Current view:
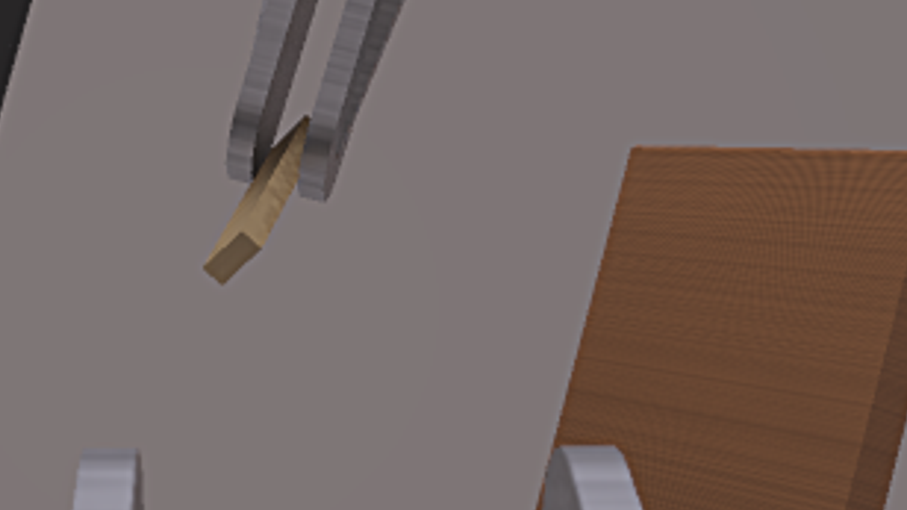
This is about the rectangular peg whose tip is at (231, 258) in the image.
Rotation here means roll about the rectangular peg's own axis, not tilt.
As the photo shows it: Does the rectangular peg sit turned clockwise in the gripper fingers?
Yes
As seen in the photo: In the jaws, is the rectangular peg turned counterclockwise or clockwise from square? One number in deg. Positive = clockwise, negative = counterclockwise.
+31.7
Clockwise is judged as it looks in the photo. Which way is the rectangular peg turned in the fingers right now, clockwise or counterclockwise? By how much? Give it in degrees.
31.7° clockwise
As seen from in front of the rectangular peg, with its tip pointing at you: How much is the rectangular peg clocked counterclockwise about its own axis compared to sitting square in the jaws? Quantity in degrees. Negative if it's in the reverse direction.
-31.7
